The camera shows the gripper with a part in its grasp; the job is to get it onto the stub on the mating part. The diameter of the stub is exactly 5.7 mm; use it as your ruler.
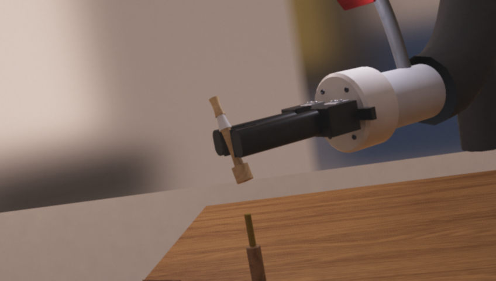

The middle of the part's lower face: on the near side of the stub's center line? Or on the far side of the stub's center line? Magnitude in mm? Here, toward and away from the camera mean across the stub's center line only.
Can't tell exactly from this view: probably between 7.0 mm to the near side and 6.0 mm to the far side. A closer look or another angle would help.
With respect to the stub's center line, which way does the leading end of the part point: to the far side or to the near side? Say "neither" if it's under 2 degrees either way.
near side
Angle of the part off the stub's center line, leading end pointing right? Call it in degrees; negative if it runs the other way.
+11
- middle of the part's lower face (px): (245, 181)
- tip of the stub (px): (247, 213)
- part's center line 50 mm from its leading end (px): (223, 124)
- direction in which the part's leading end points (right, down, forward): [0.36, 0.92, -0.16]
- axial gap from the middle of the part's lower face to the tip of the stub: 28.0 mm
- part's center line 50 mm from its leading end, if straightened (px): (234, 120)
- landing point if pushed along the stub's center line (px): (251, 213)
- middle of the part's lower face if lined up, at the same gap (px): (241, 180)
